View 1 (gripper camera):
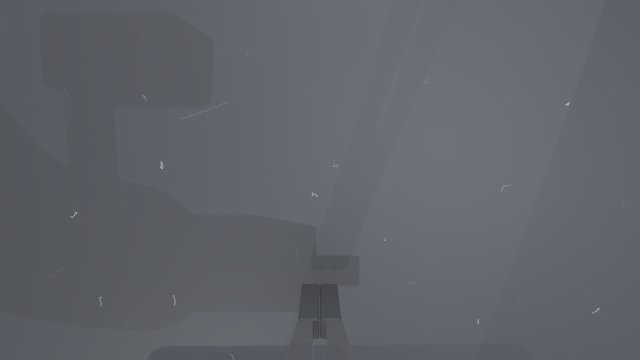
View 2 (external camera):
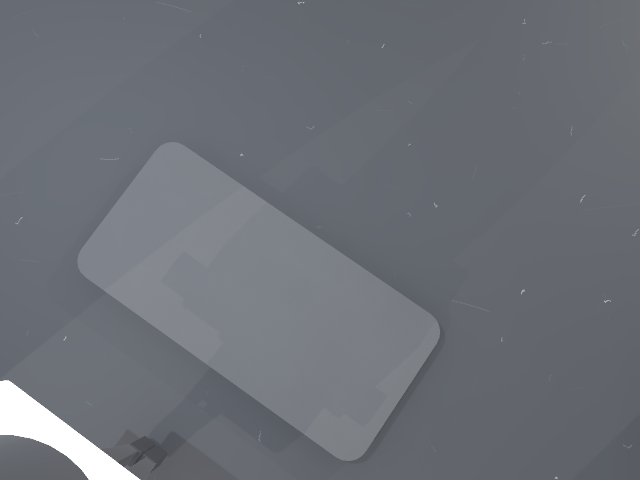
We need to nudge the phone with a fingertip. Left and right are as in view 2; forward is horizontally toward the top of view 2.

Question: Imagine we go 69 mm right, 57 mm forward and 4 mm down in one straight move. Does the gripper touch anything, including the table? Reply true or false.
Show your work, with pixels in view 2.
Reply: Path of the gripper's tip: [151, 450] to [309, 320]
Height above the table: 5 mm to 0 mm
After 43 mm, a finger hits the phone at [221, 373].
Answer: true
